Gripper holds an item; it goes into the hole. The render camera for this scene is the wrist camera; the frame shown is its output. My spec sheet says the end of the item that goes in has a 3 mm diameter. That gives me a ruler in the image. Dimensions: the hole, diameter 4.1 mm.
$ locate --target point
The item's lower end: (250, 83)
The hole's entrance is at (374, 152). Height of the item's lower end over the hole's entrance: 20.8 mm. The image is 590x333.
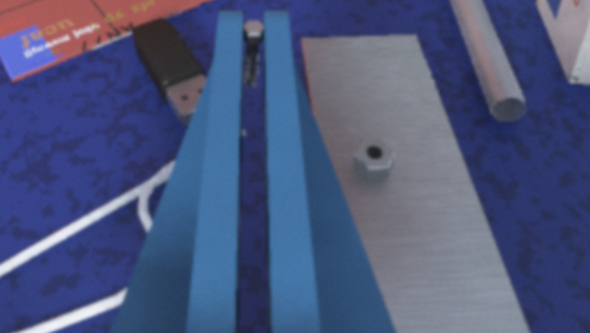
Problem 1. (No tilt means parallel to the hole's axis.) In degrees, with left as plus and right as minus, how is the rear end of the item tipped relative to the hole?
-3°

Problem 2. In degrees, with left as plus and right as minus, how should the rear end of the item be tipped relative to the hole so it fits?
+3°

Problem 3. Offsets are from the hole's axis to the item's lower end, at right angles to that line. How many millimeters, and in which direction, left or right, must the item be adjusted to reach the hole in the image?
30 mm, right
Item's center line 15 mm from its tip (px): (253, 33)
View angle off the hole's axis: 40°
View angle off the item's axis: 45°
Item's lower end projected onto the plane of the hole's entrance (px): (250, 144)
